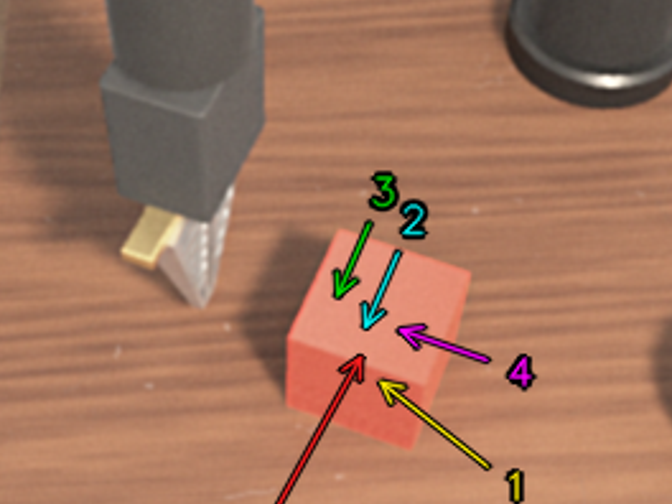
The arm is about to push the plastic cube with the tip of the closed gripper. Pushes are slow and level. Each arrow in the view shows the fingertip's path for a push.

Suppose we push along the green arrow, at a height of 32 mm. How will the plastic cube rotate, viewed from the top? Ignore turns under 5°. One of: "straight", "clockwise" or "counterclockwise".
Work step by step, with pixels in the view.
The push goes from (369, 223) to (338, 294).
In the view, it goes mostly down.
The center of mass is at (375, 341). Projected to the push's height, it's at (376, 334).
The push's line passes left of the center of mass.
Pushing down, left of the center of mass, turns it counterclockwise.
Answer: counterclockwise
